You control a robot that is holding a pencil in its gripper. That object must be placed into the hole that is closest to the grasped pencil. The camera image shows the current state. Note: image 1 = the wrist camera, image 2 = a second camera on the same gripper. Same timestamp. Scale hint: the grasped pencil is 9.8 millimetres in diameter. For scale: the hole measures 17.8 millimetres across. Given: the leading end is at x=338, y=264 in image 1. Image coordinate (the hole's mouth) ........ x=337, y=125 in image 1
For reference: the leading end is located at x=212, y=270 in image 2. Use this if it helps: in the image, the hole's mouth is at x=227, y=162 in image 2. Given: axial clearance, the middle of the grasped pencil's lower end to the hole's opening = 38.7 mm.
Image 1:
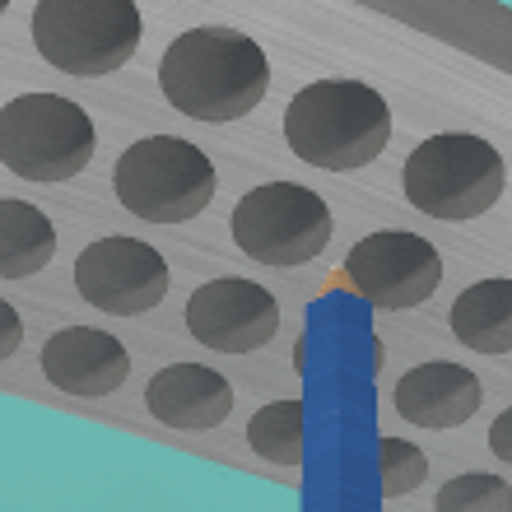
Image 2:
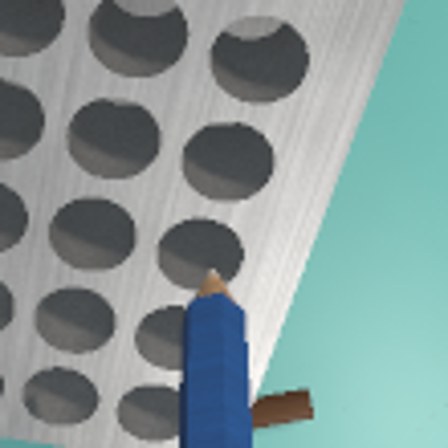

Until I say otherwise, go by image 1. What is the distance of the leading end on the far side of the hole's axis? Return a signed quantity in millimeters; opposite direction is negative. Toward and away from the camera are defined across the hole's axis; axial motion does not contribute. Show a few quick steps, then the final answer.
Image 1: leading end at x=338, y=264, hole at x=337, y=125
Image 2: leading end at x=212, y=270, hole at x=227, y=162
Let g be the gap along the axis, d the offset away from image 1's camera, and s the offset to the right in image 1
s ≈ -0.1 mm
In image 1 it looks 19.7 mm out along the axis: 0.43 g + 0.9 d = 19.7
In image 2 it looks -3.3 mm across the axis (right is positive): -0.99 d + 0.16 s = -3.3
Solving: g = 38.9 mm, d = 3.3 mm
Answer: 3.3
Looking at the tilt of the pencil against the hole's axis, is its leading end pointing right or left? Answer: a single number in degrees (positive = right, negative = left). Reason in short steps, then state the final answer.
Leading end at x=338, y=264
30 mm back along its center line: x=340, y=399
If it were straight, that would be at x=339, y=399
The difference has a component of 1.5 px right
At about 8.4 px/mm, that's 1.5 / 8.4 = 0.2 mm
Its rear end leans asin(0.2 / 30) = 0° that way
Answer: 0
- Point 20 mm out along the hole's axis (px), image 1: x=338, y=181
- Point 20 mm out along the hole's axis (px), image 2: x=230, y=211
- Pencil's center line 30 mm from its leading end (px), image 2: x=214, y=389
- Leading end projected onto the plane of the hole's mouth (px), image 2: x=210, y=165
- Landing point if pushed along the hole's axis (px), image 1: x=337, y=142
